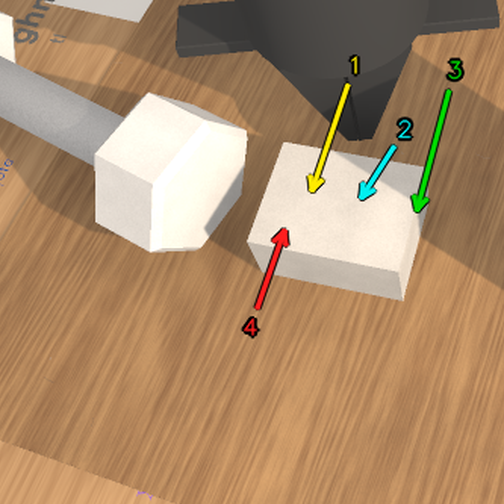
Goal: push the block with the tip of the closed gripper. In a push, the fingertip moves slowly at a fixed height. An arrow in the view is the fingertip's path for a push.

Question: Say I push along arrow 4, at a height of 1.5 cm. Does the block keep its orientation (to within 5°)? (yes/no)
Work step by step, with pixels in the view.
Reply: The push goes from (257, 307) to (284, 231).
In the view, it goes mostly up.
The center of mass is at (342, 220).
The push's line passes left of the center of mass.
Pushing up, left of the center of mass, turns it clockwise.
Answer: no
